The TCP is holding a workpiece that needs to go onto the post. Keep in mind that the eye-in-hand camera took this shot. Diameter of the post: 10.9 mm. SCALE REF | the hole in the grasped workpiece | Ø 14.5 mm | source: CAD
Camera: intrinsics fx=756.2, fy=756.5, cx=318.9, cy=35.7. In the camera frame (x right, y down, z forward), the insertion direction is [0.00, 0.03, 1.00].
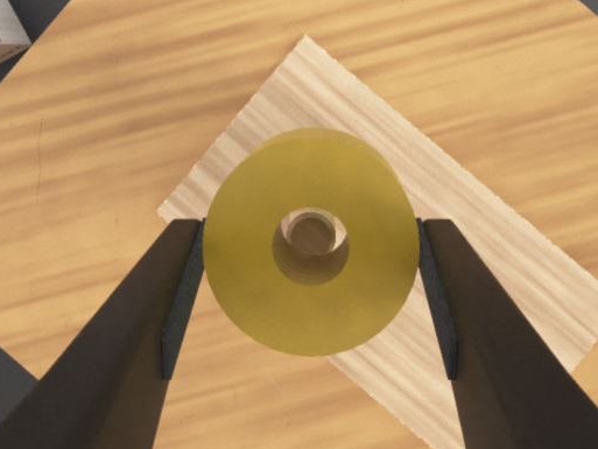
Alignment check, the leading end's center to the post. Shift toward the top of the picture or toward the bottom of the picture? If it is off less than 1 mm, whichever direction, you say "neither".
Down
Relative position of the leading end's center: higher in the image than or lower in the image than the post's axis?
Higher
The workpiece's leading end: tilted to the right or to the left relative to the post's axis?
Right
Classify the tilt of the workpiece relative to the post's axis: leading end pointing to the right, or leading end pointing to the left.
Right
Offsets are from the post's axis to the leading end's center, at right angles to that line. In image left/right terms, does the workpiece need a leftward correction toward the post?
Yes
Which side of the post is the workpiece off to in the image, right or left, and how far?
Right, 0.9 mm
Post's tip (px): (310, 238)
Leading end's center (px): (314, 221)
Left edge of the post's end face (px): (290, 238)
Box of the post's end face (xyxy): [290, 217, 331, 258]
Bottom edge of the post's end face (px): (310, 258)
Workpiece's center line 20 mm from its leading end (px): (310, 244)
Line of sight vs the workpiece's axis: 12°
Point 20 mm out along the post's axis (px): (309, 263)
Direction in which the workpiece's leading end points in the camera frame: [0.03, 0.03, 1.00]
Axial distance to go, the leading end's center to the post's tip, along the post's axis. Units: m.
Hard to tell from nearly end-on: about 0.0000 to 0.0080 m. A look from the side would help.
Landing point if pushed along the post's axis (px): (314, 219)
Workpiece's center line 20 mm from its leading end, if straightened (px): (313, 244)
